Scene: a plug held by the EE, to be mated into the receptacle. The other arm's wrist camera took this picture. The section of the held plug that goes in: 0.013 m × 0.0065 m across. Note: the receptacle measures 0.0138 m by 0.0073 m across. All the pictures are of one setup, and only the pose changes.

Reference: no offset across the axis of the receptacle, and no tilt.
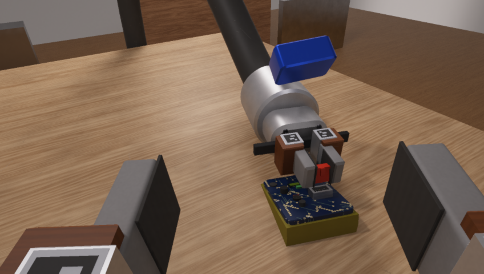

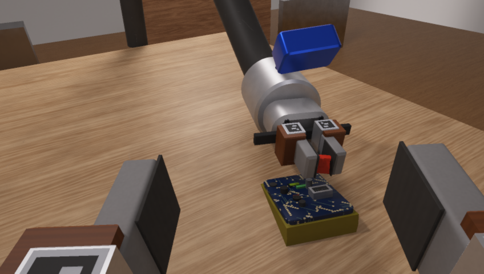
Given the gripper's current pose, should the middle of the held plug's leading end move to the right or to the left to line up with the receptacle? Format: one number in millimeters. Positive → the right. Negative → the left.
-0.7

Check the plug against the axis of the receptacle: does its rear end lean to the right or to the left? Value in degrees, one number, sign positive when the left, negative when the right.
-2

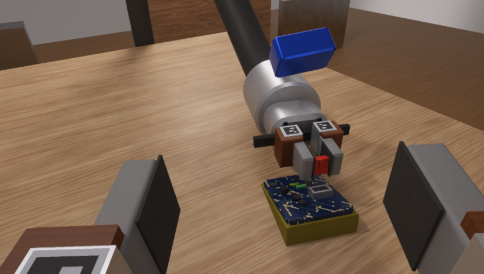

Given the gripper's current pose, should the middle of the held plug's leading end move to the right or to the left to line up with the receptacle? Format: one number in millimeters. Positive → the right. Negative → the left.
1.0

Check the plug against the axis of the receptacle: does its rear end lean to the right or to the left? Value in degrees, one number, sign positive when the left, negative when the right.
0

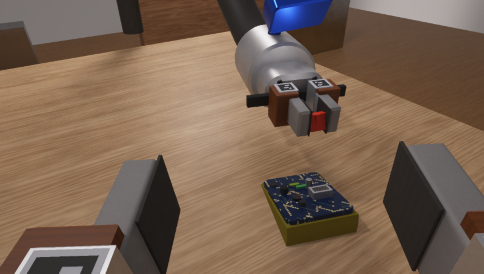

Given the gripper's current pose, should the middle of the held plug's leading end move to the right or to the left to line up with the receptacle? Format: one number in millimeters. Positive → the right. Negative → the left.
3.6

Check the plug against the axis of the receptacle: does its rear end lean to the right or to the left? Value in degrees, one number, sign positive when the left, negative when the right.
3

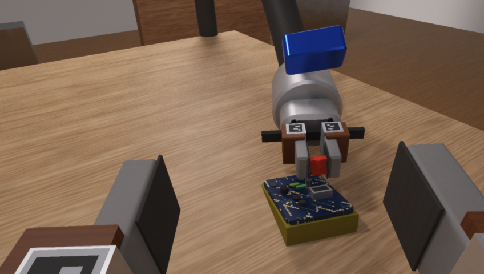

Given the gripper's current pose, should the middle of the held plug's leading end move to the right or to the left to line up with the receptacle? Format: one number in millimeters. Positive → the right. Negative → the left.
1.5

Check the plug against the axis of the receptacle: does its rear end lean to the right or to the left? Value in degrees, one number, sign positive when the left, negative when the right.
4

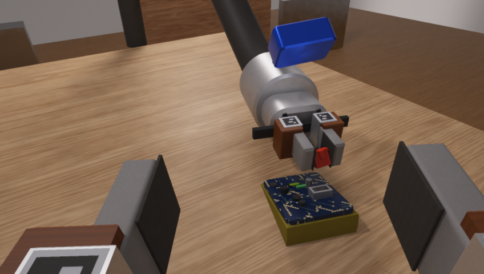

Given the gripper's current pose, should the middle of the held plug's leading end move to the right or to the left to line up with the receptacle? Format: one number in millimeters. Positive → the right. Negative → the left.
-1.6

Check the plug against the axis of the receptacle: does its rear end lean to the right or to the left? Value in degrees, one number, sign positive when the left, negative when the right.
14

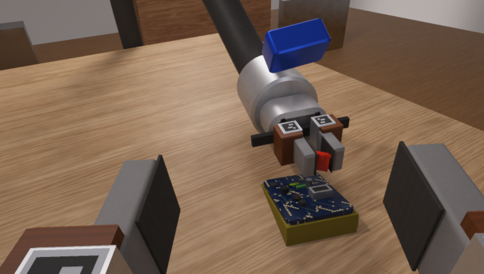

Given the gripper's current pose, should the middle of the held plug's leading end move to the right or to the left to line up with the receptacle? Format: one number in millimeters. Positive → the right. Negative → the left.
0.7

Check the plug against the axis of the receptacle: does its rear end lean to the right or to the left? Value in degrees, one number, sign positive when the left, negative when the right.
-8

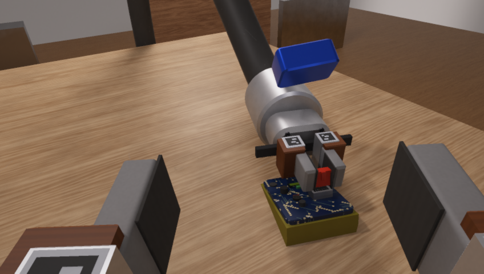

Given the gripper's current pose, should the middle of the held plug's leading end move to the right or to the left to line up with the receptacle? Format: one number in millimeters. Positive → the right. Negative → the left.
-0.8

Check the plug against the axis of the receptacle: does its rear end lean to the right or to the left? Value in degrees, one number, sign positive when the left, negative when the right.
0
